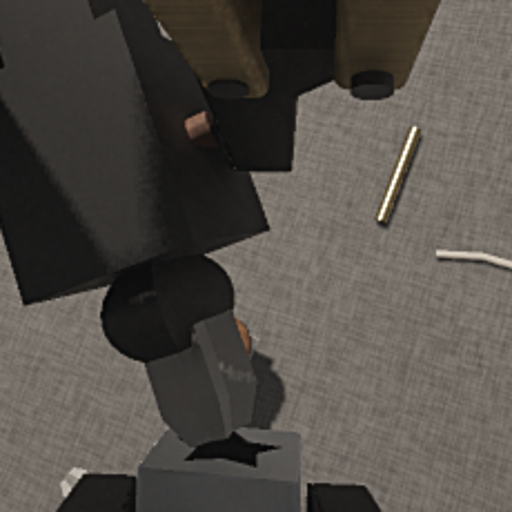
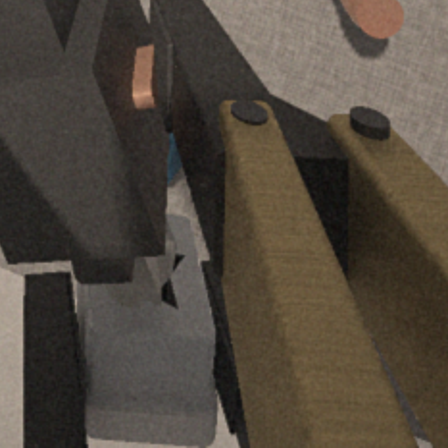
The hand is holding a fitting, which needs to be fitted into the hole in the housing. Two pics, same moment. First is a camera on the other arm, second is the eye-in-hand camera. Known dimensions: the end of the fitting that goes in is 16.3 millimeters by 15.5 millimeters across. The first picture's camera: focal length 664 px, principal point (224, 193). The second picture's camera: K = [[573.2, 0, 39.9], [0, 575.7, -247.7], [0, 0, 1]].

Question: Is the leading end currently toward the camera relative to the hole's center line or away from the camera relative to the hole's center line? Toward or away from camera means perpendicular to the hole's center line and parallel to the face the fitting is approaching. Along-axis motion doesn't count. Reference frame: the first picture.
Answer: Toward
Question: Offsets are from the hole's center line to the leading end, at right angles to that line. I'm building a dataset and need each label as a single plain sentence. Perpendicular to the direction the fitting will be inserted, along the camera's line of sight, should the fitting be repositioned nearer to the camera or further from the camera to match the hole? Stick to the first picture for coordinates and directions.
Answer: It should be repositioned further from the camera.
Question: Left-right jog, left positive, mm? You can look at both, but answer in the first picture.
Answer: -1 mm
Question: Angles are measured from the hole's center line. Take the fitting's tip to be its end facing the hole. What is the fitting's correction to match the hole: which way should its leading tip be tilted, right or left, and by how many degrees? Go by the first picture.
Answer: Left, 22 degrees
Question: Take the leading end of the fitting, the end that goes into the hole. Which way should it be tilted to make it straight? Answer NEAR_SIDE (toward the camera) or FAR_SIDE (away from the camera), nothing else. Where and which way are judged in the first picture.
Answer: FAR_SIDE
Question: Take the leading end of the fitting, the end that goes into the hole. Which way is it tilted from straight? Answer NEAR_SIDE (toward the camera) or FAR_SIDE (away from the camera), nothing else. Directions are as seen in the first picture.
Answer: NEAR_SIDE
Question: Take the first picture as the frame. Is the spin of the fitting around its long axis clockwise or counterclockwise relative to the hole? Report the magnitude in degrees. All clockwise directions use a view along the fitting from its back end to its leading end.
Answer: Clockwise, 12 degrees
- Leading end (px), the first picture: (218, 434)
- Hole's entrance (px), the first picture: (227, 448)
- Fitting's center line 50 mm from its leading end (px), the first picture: (122, 145)
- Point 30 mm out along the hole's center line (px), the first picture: (234, 270)
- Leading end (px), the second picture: (147, 283)
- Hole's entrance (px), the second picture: (144, 267)
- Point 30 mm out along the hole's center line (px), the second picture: (151, 144)
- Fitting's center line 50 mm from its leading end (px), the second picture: (61, 69)
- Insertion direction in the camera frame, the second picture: [-0.02, 0.99, 0.15]
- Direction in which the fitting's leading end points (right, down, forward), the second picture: [0.35, 0.93, 0.10]
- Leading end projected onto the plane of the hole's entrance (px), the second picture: (146, 301)
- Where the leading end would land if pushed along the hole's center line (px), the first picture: (217, 461)
